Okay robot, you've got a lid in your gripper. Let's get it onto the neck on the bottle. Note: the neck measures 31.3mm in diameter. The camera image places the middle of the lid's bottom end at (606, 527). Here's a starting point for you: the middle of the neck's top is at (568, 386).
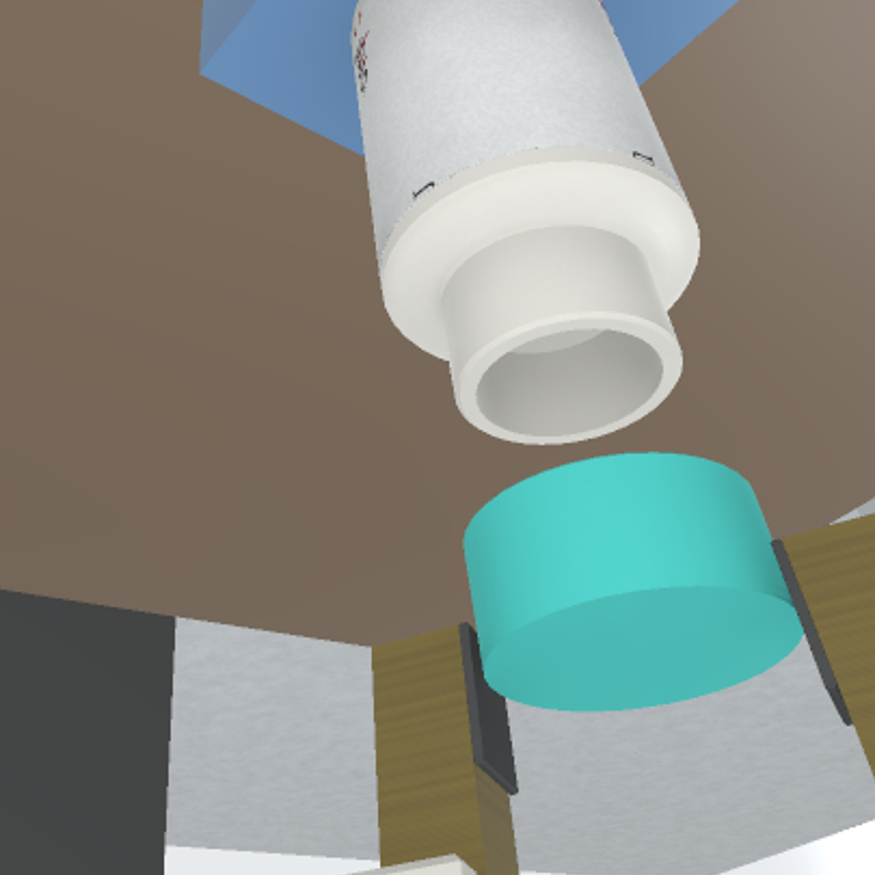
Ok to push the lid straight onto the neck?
Yes. It's lined up and straight, so push it straight on.
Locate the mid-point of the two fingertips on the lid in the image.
(625, 602)
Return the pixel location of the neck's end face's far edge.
(583, 440)
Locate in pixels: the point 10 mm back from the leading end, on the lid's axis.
(628, 608)
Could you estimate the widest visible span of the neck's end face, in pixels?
222 px
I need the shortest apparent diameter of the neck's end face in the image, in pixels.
120 px
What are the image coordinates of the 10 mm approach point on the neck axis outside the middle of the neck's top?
(586, 450)
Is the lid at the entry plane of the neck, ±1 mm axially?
no
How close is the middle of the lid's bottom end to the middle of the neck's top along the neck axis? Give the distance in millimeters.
20.7 mm
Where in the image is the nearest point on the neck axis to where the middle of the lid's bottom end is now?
(606, 527)
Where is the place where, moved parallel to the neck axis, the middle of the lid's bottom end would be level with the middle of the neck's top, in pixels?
(568, 386)
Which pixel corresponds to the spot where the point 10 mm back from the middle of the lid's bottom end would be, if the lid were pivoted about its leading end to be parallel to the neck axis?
(628, 608)
